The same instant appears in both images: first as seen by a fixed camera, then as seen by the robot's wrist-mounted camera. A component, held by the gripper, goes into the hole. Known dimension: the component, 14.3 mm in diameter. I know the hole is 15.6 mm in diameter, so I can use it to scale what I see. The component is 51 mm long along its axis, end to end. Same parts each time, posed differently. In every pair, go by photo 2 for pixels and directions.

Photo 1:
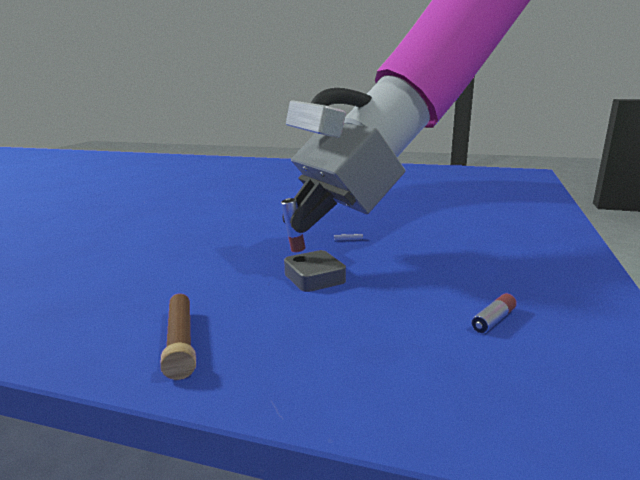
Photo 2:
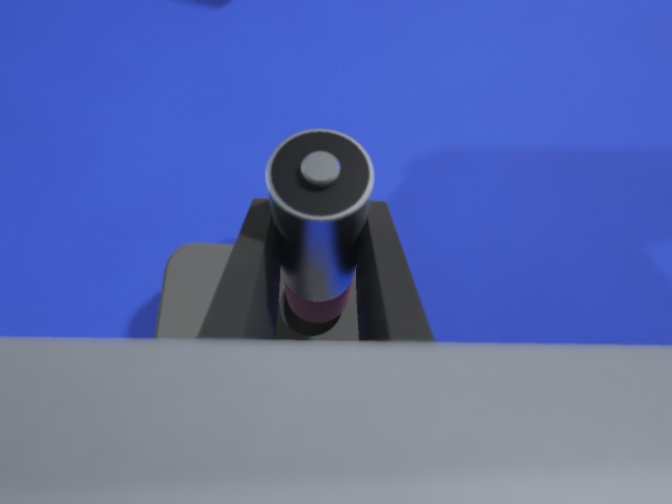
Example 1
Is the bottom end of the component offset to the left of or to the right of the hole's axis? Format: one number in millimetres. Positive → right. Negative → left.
+1.8
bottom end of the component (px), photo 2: [318, 292]
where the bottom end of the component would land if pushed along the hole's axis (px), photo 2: [318, 299]

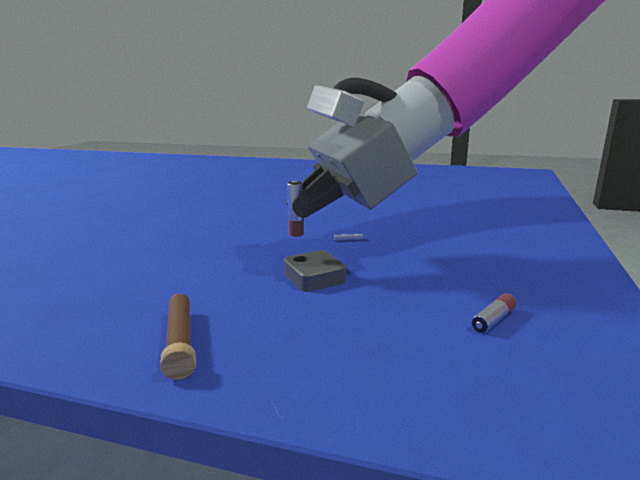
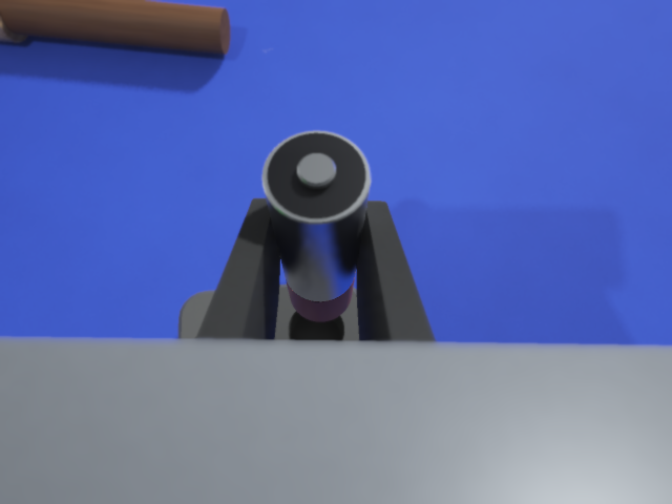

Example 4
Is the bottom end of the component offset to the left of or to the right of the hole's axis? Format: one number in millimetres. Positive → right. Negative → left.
+0.9
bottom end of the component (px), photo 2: [320, 291]
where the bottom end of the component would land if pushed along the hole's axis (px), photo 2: [319, 319]

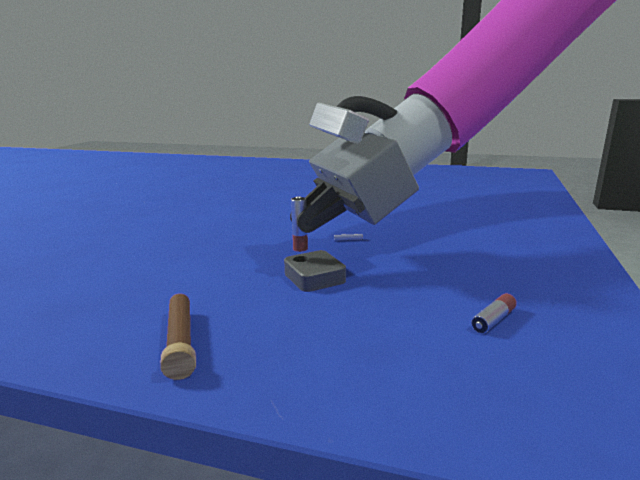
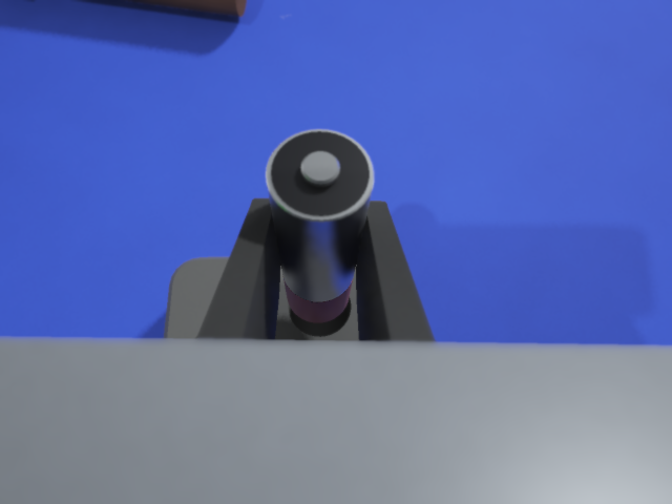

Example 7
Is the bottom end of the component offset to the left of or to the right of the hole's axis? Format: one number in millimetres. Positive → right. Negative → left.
-0.5
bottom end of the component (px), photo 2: [318, 292]
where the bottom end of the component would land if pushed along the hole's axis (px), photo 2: [317, 305]
